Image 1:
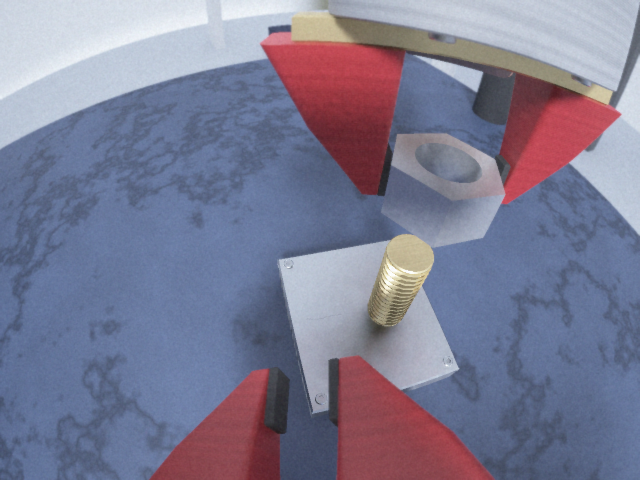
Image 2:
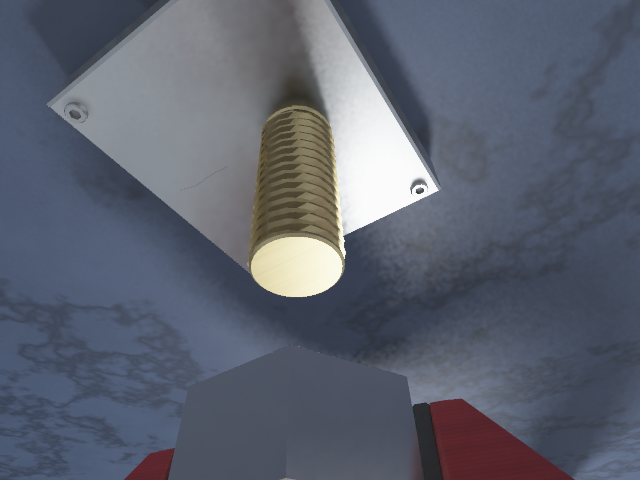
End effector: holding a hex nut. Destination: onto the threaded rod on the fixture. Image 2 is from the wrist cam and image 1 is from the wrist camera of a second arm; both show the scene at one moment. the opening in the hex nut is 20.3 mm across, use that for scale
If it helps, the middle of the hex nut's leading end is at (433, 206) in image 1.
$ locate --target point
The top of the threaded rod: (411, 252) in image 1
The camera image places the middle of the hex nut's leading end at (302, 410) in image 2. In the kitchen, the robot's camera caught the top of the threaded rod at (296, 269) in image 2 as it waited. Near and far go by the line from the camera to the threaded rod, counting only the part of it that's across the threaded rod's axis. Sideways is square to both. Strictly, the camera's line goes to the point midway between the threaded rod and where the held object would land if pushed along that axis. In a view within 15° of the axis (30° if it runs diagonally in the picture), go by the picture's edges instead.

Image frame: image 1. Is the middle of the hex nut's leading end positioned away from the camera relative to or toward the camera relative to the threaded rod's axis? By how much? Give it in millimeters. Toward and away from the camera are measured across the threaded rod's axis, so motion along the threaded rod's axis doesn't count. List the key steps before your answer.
Image 1: leading end at (433, 206), threaded rod at (411, 252)
Image 2: leading end at (302, 410), threaded rod at (296, 269)
Let g be the gap along the axis, d the offset away from image 1's camera, and s the offset to the right in image 1
s ≈ 1.3 mm
In image 1 it looks 16.1 mm out along the axis: 0.66 g + 0.75 d - 0.01 s = 16.1
In image 2 it looks 22.7 mm out along the axis: 0.75 g - 0.65 d + 0.08 s = 22.7
Solving: g = 27.7 mm, d = -2.9 mm
Final answer: 2.9 mm toward
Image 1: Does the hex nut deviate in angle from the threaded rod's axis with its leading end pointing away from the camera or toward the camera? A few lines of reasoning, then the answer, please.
Leading end at (433, 206)
10 mm back along its center line: (442, 180)
If it were straight, that would be at (443, 182)
The difference has a component of 1.1 px away from the camera
At about 1.93 px/mm, that's 1.1 / 1.93 = 0.6 mm
Its tail end leans asin(0.6 / 10) = 3° that way, so its leading end points toward the camera
Final answer: toward
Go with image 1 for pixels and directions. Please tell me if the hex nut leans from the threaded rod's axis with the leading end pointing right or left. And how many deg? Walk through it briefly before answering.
Leading end at (433, 206)
10 mm back along its center line: (442, 180)
If it were straight, that would be at (443, 182)
The difference has a component of 0.9 px left
At about 3.36 px/mm, that's 0.9 / 3.36 = 0.3 mm
Its tail end leans asin(0.3 / 10) = 2° that way, so its leading end points right
Final answer: 2° right
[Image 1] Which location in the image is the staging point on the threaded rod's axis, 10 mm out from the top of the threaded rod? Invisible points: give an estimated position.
(418, 235)
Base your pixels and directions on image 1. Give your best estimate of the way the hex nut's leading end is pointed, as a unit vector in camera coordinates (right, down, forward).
[-0.04, 0.68, 0.73]
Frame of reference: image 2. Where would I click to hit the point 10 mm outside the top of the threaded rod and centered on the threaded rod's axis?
(296, 310)
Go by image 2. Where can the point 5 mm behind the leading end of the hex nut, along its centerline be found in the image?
(301, 442)
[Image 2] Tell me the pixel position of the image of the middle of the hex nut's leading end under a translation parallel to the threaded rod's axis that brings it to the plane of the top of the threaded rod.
(301, 278)
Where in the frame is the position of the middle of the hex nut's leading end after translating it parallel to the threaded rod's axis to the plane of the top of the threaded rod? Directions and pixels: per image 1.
(412, 258)
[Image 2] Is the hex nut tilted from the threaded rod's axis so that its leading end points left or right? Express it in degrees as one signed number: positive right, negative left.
1
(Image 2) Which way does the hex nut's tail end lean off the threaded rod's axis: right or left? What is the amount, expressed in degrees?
1° left
